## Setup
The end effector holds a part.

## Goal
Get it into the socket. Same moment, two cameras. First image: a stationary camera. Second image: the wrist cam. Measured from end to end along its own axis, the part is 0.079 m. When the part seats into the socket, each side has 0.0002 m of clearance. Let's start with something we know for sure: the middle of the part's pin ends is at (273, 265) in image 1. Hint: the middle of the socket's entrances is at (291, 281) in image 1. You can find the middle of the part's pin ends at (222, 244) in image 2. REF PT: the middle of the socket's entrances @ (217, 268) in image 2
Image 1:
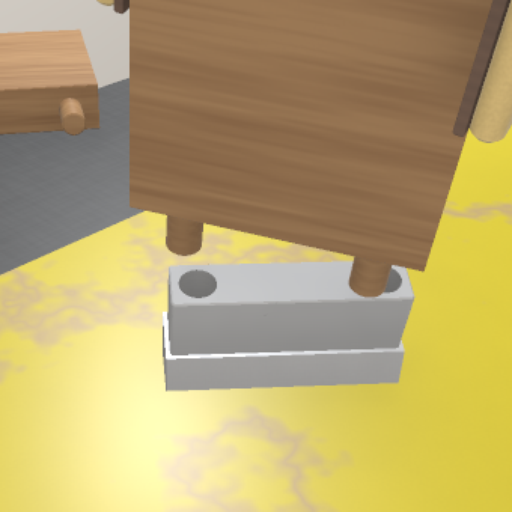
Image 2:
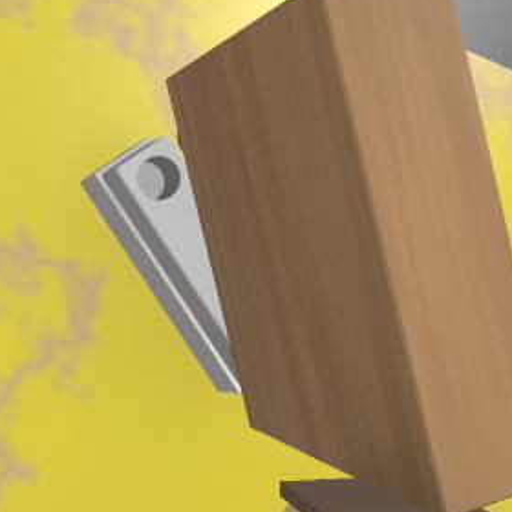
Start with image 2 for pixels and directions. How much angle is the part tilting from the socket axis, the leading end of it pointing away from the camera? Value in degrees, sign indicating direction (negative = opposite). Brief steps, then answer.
If it were straight, the part would be seen about 16° from end-on
It's seen about 20° from end-on
Its back end leans 20 - 16 = 4° away from the camera, so its leading end points toward the camera
So: -4
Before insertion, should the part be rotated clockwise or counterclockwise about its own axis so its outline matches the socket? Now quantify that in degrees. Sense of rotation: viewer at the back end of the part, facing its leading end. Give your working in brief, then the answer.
Across its leading end, its midline runs from (191, 117) to (252, 369)
Matched to the socket, that would run from (151, 134) to (290, 350)
So it's rolled about 20° clockwise
So: 20° counterclockwise
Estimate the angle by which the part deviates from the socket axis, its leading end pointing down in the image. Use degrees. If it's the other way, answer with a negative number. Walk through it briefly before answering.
Leading end at (222, 244)
50 mm back along its center line: (334, 240)
If it were straight, that would be at (315, 246)
The difference has a component of 7.9 px up in the image
At about 6.48 px/mm, that's 7.9 / 6.48 = 1.2 mm
Its back end leans asin(1.2 / 50) = 1° that way, so its leading end points down in the image
So: 1
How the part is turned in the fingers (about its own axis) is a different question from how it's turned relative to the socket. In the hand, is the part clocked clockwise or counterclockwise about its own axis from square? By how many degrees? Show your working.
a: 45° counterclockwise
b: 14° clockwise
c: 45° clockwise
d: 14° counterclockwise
Across its leading end, its midline runs from (191, 117) to (252, 369)
Square in the fingers, that would run from (221, 114) to (223, 374)
So it's rolled about 14° counterclockwise
So: d
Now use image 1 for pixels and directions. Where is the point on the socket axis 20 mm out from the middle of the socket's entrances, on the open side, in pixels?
(301, 220)
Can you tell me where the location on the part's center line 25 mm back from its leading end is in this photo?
(286, 181)
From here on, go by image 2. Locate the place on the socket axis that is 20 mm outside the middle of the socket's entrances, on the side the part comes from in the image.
(247, 271)
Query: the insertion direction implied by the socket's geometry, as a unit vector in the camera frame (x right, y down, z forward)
[-0.16, 0.00, 0.99]
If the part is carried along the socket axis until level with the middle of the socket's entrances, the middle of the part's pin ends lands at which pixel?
(219, 244)
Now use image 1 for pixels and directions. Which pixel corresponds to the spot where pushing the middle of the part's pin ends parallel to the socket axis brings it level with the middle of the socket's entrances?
(272, 272)
